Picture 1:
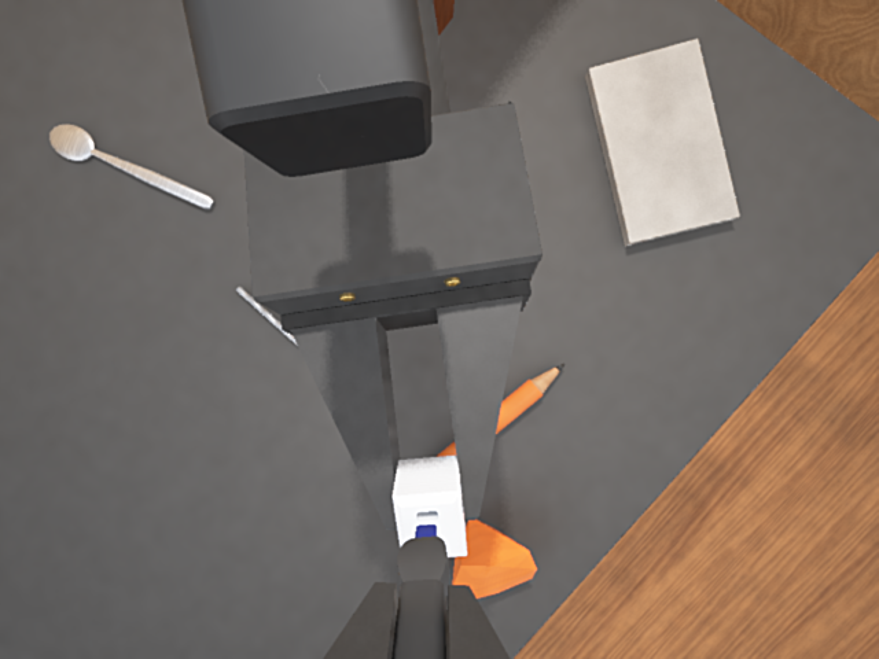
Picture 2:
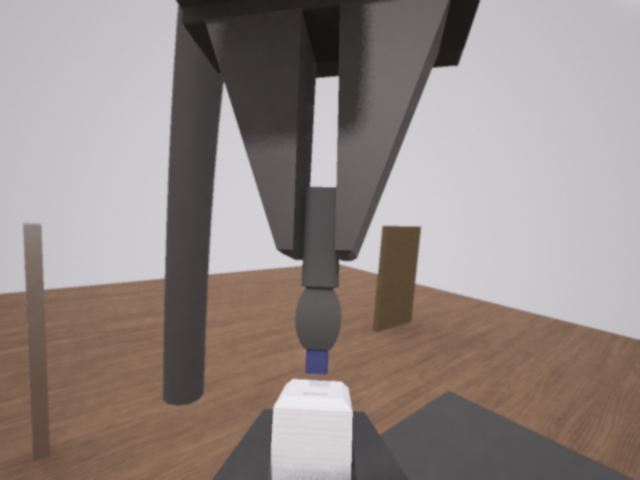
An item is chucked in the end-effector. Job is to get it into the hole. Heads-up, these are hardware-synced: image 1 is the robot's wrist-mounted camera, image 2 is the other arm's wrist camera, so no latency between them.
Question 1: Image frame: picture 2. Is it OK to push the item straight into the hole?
Yes. It's lined up and straight, so push it straight in.

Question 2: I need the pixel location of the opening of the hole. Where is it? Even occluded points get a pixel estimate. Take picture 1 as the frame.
(427,516)

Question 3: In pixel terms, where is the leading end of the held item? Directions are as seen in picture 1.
(426,528)

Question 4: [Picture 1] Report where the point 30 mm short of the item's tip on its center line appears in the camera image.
(421,618)

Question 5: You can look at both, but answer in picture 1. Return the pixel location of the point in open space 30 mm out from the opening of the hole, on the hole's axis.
(423,598)

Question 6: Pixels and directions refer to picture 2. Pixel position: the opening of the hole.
(315,393)

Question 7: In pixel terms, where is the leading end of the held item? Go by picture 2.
(316,373)

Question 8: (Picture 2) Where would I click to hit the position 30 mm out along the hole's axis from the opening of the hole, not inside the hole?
(319,284)

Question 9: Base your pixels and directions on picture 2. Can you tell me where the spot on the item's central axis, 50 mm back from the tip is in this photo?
(323,198)

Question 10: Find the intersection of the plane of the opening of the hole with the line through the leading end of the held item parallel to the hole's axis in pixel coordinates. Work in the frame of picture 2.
(315,393)

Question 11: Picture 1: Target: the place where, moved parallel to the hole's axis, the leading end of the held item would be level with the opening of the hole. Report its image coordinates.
(427,515)

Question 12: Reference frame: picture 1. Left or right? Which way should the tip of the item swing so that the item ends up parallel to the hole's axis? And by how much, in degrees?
Left, 0.3 degrees

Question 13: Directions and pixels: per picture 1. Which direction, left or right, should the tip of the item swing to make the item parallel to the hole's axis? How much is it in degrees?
Left, 0.3 degrees
